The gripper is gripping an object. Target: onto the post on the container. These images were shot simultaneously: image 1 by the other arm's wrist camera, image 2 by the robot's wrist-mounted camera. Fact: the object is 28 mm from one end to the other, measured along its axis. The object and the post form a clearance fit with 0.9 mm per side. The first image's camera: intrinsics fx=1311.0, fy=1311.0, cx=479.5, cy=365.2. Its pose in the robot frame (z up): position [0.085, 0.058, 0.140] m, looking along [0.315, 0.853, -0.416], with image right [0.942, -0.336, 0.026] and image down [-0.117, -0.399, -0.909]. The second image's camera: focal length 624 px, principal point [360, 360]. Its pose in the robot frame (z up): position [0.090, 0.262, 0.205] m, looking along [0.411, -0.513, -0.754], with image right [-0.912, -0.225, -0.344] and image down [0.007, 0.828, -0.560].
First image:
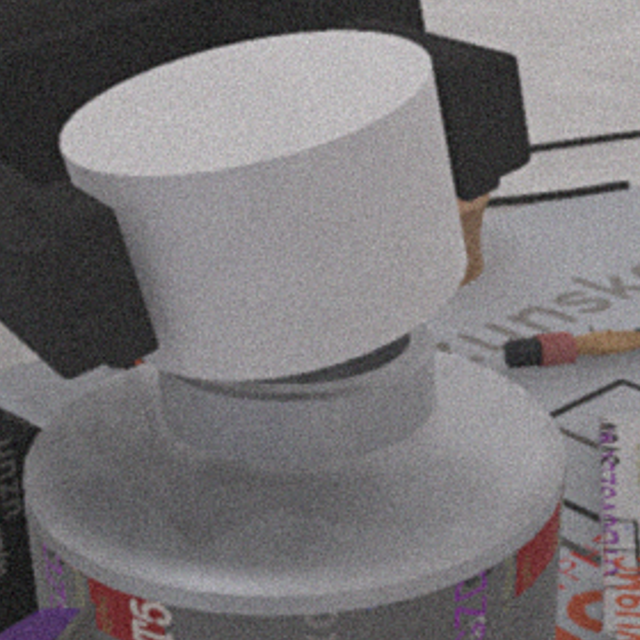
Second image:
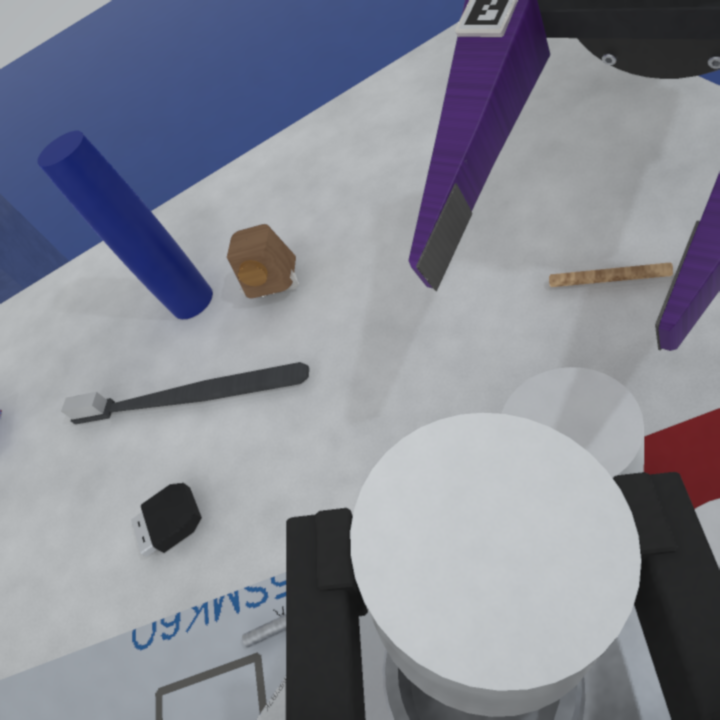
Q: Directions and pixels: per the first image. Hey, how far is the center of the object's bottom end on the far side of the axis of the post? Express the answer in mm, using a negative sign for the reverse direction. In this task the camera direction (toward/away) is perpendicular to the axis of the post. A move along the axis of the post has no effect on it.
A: -15

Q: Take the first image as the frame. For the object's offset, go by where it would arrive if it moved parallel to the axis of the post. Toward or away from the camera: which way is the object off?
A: Toward the camera
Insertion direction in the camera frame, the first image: [-0.03, 0.91, 0.42]
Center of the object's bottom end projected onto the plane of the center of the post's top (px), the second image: [496, 601]

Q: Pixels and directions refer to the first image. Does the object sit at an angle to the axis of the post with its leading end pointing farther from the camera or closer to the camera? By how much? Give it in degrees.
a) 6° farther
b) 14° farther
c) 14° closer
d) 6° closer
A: a

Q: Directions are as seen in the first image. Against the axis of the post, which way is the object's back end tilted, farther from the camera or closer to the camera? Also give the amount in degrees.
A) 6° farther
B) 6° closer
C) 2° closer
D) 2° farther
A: B

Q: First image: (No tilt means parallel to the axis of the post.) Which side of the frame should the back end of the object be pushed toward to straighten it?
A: Right

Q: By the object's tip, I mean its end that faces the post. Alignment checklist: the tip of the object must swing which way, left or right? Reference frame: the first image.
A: left
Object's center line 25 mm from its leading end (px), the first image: [253, 119]
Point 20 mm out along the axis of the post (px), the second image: [454, 650]
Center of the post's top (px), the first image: [297, 335]
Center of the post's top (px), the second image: [476, 669]
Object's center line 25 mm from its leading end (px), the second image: [489, 539]
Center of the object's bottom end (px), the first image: [297, 286]
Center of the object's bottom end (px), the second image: [484, 583]
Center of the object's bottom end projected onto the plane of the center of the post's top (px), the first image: [300, 376]

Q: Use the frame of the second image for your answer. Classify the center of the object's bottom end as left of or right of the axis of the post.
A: Right

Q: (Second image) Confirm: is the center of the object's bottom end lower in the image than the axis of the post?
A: No

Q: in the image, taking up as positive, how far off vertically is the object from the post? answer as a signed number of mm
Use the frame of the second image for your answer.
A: +13 mm

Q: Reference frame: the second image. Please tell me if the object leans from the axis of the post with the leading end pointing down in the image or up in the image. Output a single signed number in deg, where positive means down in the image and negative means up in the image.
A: 0
